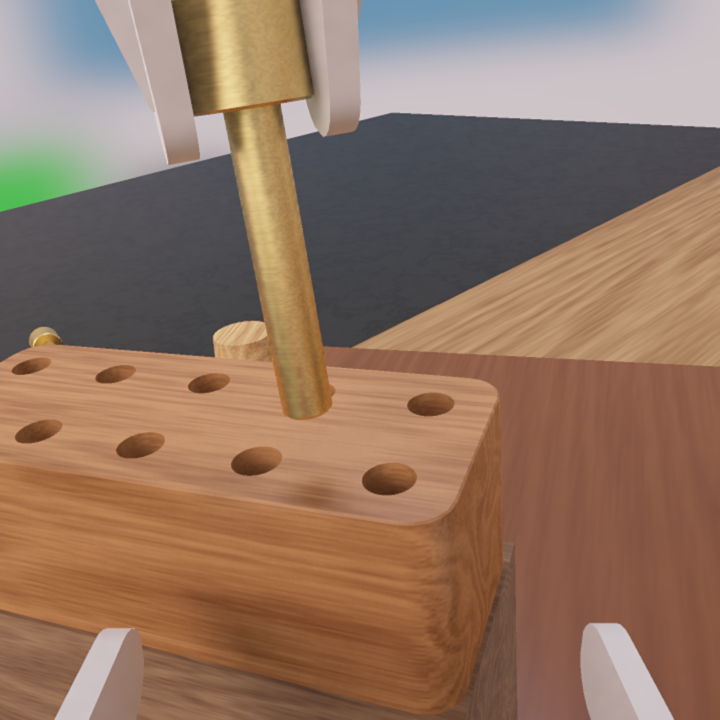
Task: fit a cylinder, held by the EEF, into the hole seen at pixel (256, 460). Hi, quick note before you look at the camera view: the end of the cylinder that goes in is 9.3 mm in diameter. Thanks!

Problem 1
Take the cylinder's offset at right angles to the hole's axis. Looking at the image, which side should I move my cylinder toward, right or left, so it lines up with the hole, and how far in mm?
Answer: Left, 11.2 mm
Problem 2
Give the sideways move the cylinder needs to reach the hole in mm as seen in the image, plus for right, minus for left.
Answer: -11.2 mm
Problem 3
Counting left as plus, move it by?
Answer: 11.2 mm
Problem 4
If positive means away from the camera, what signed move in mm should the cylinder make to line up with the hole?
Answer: +5.7 mm
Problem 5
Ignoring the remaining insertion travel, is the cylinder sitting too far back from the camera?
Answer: No.
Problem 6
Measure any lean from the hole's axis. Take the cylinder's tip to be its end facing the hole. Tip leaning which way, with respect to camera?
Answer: Toward the camera.
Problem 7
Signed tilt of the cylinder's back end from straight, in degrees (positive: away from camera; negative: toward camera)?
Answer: +6°
